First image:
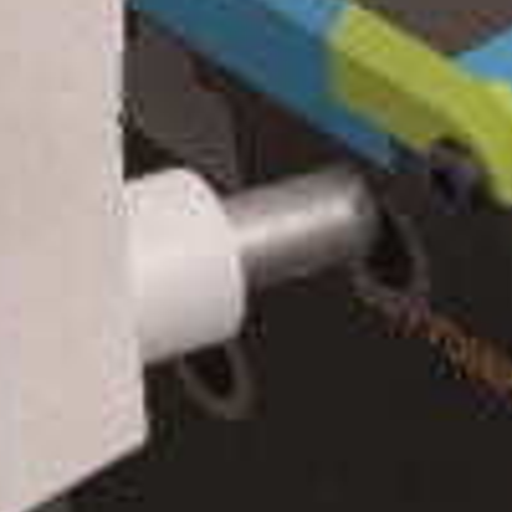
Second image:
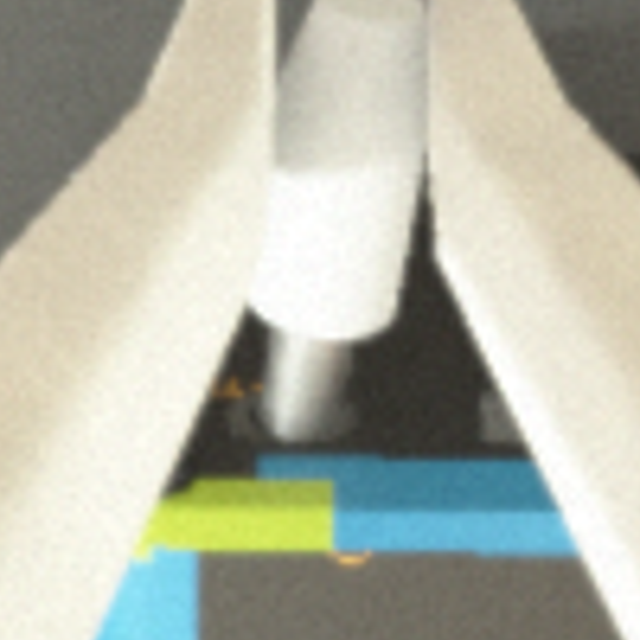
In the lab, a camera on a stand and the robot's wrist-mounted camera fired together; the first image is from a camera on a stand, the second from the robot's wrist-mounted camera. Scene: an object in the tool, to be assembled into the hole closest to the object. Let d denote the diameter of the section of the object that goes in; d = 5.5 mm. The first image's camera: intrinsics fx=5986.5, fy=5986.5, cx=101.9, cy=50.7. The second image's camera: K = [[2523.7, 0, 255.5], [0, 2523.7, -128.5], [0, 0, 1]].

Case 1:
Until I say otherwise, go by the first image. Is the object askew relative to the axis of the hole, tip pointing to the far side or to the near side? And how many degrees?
1° to the near side
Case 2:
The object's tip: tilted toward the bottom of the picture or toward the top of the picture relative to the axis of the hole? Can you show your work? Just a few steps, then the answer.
Tip at (363, 206)
10 mm back along its center line: (214, 250)
If it were straight, that would be at (229, 282)
The difference has a component of 36.0 px toward the top of the picture
At about 17.48 px/mm, that's 36.0 / 17.48 = 2.1 mm
Its tail end leans asin(2.1 / 10) = 12° that way, so its tip points toward the bottom of the picture
Answer: down
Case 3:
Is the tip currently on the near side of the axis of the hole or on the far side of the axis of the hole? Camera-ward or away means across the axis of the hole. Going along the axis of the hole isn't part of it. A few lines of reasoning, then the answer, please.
The first image: tip at (363, 206), hole at (379, 243)
The second image: tip at (297, 427), hole at (291, 416)
Let g be the gap along the axis, d the offset away from the first image's camera, and s the offset downward in the first image
s ≈ -2.3 mm
In the first image it looks -0.3 mm out along the axis: 0.88 g + 0.47 d = -0.3
In the second image it looks 0.4 mm across the axis (right is positive): 0.75 d - 0.66 s = 0.4
Solving: g = 0.5 mm, d = -1.5 mm
Answer: near side
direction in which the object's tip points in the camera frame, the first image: [0.87, -0.24, 0.42]
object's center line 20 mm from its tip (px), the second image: (340, 181)
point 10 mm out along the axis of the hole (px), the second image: (291, 285)
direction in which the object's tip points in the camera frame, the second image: [-0.14, 0.91, 0.40]
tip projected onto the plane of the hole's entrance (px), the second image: (297, 434)
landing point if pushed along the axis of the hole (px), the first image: (370, 202)
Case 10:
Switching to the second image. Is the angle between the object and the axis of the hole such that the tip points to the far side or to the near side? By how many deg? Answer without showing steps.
9° to the far side
